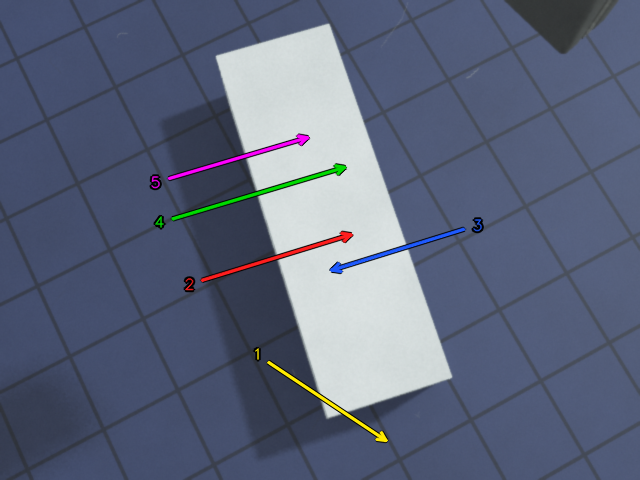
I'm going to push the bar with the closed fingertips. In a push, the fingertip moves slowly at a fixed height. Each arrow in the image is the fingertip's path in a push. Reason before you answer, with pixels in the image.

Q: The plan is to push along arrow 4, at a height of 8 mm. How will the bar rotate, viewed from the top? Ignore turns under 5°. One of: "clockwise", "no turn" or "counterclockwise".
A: Center of mass: [327, 221]
Path: [172, 218] to [344, 167]
Looking along the push, its line passes 19 mm left of the center of mass.
Pushing on the left turns it clockwise.
Answer: clockwise
